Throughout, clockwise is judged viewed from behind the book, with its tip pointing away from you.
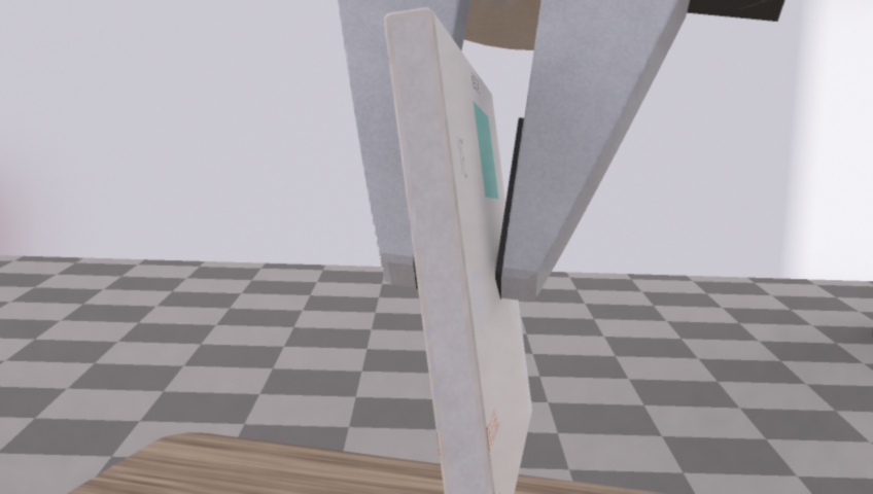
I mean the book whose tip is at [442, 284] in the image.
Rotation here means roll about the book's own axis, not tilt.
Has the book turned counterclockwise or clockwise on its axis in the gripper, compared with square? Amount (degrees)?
14° clockwise
